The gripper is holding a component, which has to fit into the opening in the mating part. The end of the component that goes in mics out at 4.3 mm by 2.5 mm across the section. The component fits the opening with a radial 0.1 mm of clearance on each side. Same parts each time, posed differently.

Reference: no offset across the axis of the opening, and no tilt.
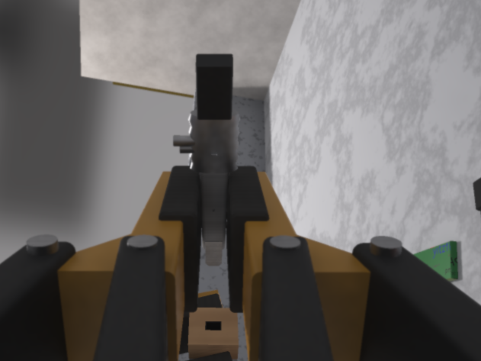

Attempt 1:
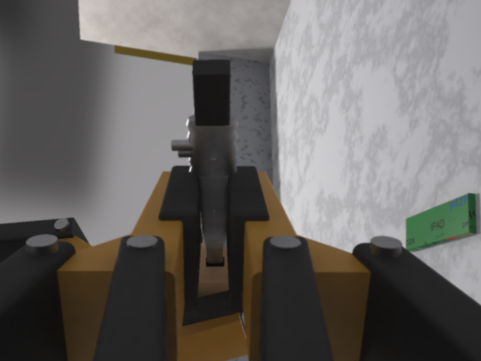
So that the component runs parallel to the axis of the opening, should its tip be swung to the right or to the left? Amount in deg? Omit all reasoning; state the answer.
0°

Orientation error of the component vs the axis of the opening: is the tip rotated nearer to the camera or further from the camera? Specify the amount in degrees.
0°

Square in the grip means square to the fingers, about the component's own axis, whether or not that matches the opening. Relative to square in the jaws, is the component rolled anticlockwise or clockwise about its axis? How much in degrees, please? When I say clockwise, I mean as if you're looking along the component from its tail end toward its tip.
0°

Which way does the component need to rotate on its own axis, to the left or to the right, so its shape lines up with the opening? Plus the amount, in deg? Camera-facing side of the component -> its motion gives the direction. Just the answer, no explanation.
0°

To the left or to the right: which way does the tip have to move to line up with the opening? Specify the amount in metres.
0.0000 m
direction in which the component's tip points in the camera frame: [0.02, 0.68, 0.74]
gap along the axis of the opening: 0.0002 m

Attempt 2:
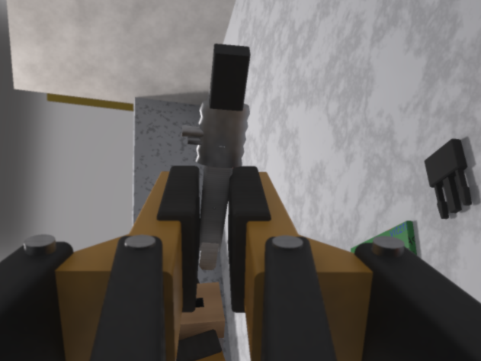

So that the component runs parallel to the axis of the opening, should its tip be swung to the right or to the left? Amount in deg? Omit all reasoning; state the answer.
4° right

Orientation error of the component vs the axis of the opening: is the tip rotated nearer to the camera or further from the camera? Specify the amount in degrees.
4° nearer

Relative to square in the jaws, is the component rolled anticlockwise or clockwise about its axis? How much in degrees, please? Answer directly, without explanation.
0°

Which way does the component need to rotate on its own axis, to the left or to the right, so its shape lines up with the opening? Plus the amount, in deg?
7° right

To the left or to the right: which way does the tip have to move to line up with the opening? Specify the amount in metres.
0.0032 m left
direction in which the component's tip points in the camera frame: [-0.09, 0.78, 0.62]
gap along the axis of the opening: 0.0109 m

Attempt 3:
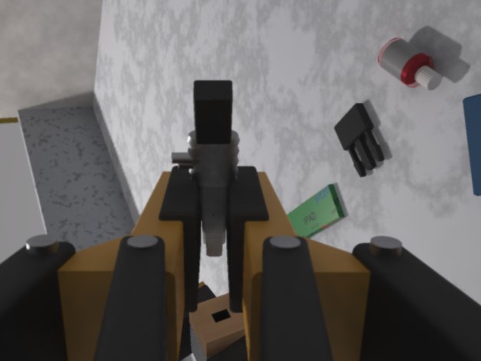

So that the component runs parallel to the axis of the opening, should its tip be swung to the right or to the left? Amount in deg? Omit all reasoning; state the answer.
0°

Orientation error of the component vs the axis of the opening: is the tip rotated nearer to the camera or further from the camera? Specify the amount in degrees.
12° further

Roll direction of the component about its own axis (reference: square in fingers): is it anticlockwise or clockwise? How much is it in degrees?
0°

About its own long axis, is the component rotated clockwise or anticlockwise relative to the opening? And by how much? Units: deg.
24° clockwise

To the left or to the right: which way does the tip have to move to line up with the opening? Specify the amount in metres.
0.0021 m right
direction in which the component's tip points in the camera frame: [0.01, 0.56, 0.83]
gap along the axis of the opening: 0.0198 m

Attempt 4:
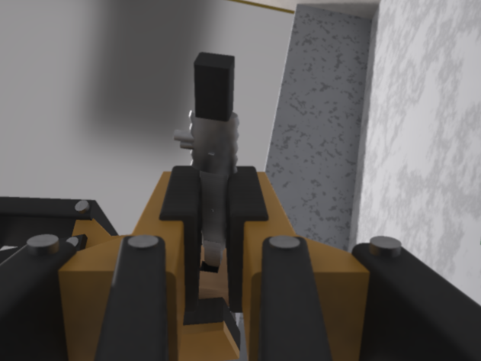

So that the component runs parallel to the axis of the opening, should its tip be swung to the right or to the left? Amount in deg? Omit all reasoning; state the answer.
6° right

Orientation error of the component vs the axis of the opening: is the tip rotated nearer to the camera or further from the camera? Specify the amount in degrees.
7° nearer

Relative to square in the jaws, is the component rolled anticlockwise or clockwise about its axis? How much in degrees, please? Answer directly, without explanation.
14° clockwise

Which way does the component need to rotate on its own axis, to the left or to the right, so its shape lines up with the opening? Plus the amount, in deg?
3° right

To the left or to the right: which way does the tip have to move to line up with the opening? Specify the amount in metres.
0.0011 m left
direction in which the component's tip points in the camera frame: [0.00, 0.71, 0.70]
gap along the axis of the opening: 0.0014 m

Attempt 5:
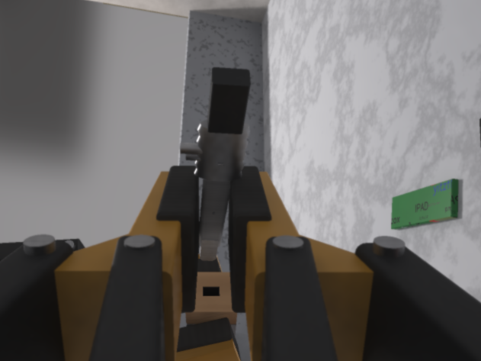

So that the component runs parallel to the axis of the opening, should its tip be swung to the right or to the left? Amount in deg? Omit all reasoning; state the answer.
5° right

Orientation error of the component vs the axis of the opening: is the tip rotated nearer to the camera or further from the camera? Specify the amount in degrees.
2° nearer

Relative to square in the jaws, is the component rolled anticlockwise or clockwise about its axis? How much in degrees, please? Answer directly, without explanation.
0°

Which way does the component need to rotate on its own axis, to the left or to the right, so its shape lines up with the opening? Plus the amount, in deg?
0°

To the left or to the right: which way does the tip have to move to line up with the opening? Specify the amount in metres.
0.0010 m right
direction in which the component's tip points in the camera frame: [-0.08, 0.63, 0.78]
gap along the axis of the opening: 0.0173 m

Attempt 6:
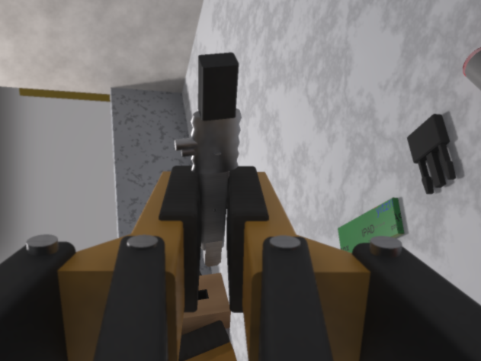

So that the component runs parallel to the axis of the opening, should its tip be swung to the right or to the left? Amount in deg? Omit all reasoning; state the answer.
1° right

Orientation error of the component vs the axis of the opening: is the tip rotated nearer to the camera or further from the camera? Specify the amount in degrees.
0°

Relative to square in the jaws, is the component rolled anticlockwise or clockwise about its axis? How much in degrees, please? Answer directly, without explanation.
12° anticlockwise

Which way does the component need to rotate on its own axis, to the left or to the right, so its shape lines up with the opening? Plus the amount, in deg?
1° left

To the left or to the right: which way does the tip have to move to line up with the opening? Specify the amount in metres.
0.0035 m left
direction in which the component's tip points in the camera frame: [-0.02, 0.72, 0.70]
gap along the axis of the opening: 0.0087 m

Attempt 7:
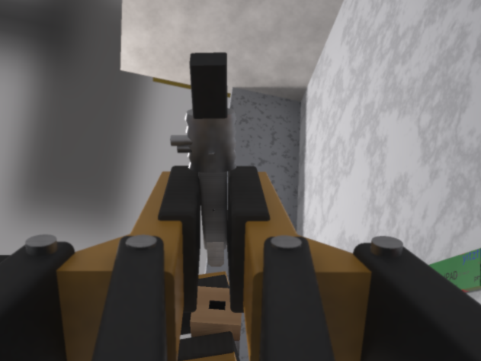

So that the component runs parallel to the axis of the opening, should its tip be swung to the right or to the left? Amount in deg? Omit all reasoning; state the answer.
1° left

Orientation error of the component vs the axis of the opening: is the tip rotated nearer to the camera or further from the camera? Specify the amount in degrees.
1° nearer

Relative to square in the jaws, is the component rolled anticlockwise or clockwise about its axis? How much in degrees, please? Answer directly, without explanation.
1° clockwise

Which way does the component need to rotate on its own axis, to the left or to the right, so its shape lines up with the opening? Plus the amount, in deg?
4° left

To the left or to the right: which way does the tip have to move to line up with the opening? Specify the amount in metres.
0.0003 m right
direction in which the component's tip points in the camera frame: [0.03, 0.72, 0.69]
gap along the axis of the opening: 0.0235 m
